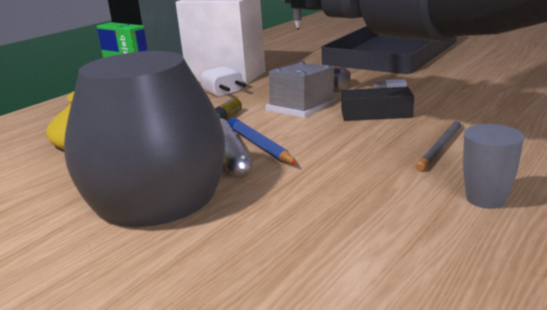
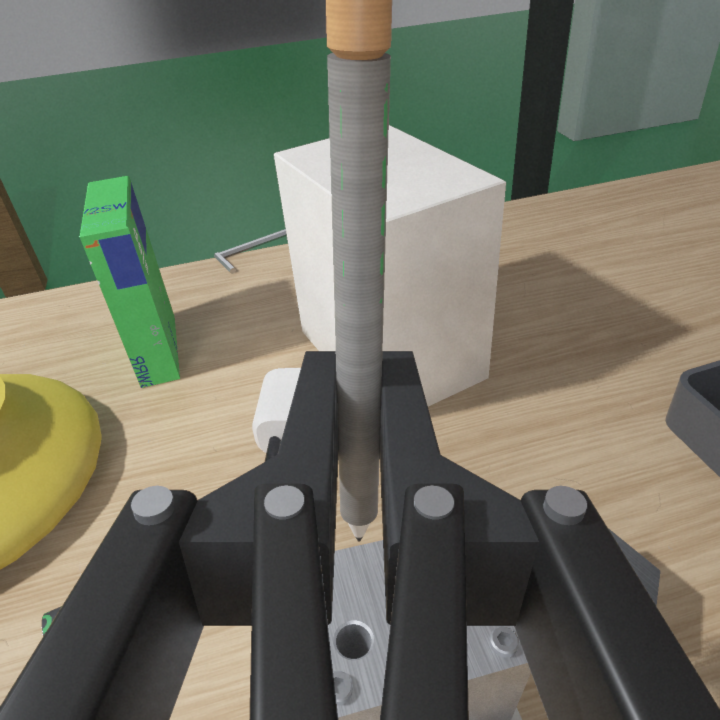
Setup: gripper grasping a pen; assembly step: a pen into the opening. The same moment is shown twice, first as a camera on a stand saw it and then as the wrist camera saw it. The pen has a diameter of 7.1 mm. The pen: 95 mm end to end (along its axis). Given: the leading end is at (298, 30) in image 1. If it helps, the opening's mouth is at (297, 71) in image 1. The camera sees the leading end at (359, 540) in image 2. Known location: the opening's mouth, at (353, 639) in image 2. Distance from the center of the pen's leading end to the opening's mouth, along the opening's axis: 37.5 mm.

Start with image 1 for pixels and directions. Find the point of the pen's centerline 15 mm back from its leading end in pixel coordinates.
(297, 12)
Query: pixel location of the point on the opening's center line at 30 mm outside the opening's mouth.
(298, 38)
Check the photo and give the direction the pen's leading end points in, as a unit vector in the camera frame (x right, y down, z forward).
[0.05, 0.94, 0.34]
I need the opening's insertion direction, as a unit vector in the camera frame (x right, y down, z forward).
[0.01, 0.94, 0.35]
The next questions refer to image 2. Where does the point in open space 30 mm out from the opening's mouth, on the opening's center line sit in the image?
(355, 565)
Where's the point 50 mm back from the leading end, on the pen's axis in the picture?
(359, 324)
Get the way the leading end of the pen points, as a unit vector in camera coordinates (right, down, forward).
[0.00, 0.81, 0.59]
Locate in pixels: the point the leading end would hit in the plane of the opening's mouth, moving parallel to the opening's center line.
(355, 637)
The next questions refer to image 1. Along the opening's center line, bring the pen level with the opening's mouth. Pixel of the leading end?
(297, 71)
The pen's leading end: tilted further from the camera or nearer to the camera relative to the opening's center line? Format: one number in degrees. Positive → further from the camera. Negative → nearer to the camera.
-1
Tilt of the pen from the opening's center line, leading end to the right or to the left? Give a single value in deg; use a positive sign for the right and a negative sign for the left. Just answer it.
2
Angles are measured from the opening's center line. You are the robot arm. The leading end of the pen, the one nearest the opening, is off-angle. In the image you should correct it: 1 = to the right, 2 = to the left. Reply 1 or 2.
2
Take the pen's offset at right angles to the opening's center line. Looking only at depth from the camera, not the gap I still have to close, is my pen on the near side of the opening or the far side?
It's on the far side.
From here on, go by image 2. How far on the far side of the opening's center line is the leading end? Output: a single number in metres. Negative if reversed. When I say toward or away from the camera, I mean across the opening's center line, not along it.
0.0007
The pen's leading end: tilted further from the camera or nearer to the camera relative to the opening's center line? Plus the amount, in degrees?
Nearer, 2 degrees
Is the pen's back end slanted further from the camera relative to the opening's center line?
Yes
